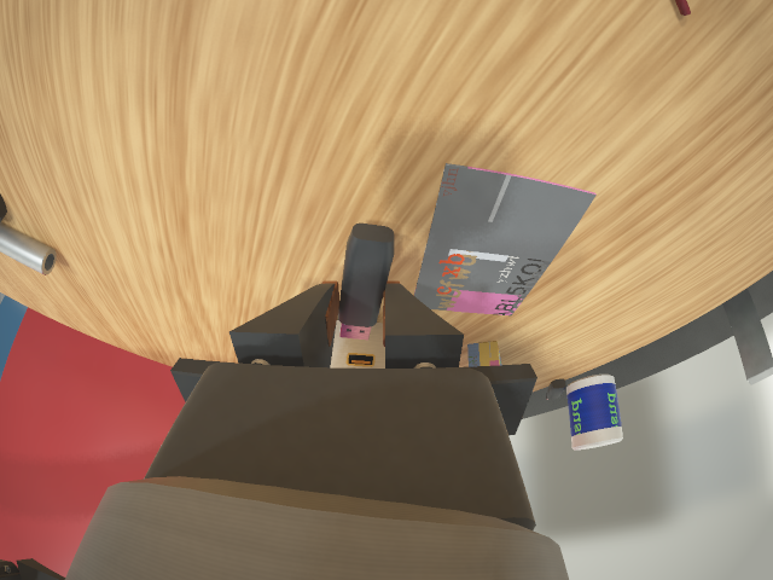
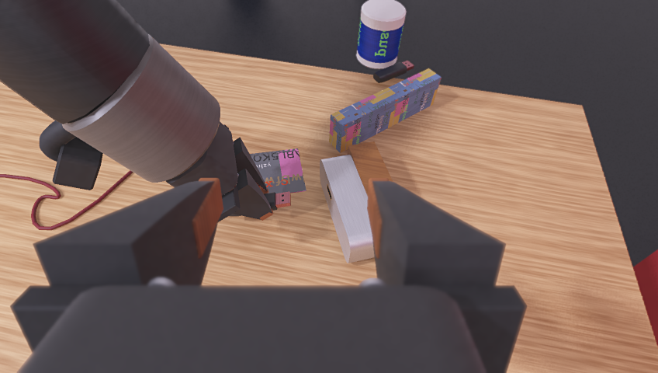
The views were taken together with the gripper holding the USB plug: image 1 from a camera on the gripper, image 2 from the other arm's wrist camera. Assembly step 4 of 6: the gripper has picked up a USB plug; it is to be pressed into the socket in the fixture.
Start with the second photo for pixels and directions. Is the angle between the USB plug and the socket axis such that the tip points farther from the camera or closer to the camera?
Closer
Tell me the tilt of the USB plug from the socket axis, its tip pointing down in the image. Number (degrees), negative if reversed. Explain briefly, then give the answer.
Tip at [290, 198]
10 mm back along its center line: [278, 200]
If it were straight, that would be at [278, 200]
The difference has a component of 0.3 px up in the image
At about 1.22 px/mm, that's 0.3 / 1.22 = 0.2 mm
Its rear end leans asin(0.2 / 10) = 1° that way, so its tip points down in the image
Answer: 1
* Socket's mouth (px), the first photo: [360, 359]
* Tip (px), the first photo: [354, 334]
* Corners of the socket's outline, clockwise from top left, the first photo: [349, 354], [373, 356], [372, 365], [348, 363]
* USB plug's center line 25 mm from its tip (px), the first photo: [361, 294]
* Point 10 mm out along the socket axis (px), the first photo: [359, 352]
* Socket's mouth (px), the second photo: [329, 192]
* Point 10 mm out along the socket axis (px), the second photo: [317, 194]
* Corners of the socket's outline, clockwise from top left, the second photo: [327, 184], [331, 196], [331, 199], [327, 188]
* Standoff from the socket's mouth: 33.4 mm
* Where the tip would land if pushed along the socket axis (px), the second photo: [329, 191]
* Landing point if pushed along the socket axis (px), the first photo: [360, 362]
